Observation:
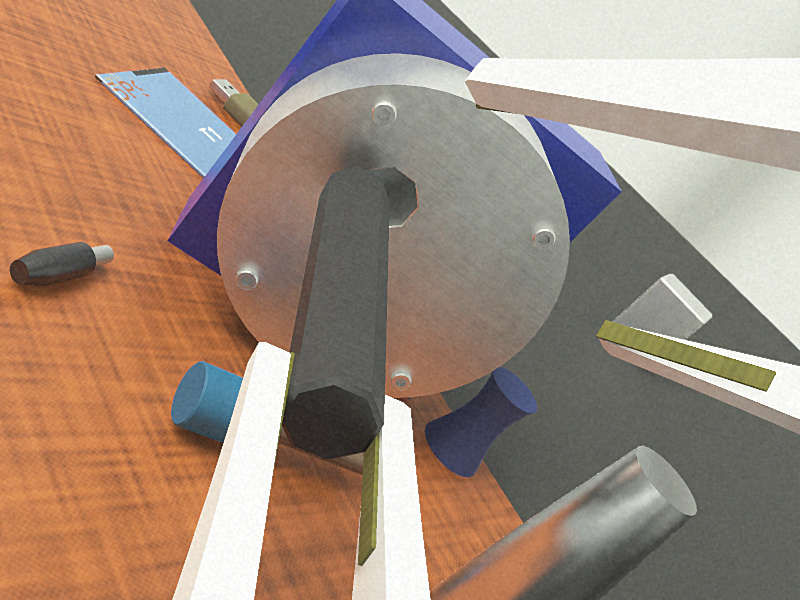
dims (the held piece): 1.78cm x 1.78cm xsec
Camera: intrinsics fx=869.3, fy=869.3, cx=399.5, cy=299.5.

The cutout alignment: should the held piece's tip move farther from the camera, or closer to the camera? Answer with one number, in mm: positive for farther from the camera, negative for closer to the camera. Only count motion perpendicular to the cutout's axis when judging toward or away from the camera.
4.9
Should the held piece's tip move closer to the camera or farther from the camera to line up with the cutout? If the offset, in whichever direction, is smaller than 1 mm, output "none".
Farther
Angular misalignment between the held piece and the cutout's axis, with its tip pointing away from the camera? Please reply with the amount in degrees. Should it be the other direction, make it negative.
0
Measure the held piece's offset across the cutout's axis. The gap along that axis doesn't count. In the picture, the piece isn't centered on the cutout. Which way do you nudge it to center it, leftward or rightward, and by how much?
Rightward, 8.5 mm
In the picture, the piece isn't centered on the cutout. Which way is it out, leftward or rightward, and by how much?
Leftward, 8.5 mm
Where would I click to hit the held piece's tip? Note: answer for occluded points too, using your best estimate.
(354, 197)
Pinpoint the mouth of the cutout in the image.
(385, 198)
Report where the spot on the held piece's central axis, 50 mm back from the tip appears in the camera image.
(345, 288)
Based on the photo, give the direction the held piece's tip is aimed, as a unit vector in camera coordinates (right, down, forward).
[0.00, -0.51, 0.86]
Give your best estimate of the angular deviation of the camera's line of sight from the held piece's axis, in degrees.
24 degrees
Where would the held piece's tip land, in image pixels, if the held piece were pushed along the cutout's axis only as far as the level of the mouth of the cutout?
(356, 180)
